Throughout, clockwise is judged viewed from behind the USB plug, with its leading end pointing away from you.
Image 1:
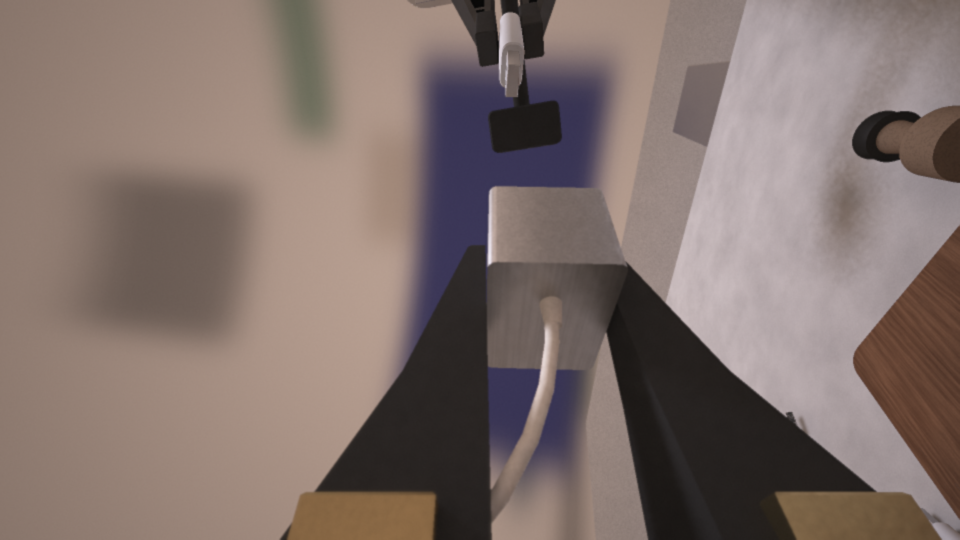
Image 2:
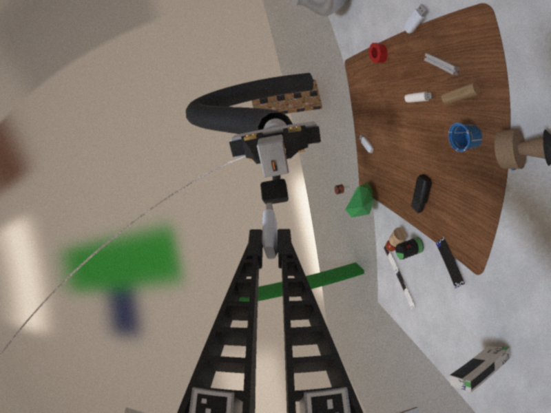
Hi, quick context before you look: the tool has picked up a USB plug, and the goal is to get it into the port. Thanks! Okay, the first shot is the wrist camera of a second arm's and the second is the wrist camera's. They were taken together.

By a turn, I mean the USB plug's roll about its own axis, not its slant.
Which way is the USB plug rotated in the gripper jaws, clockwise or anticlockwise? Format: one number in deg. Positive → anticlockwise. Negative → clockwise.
11
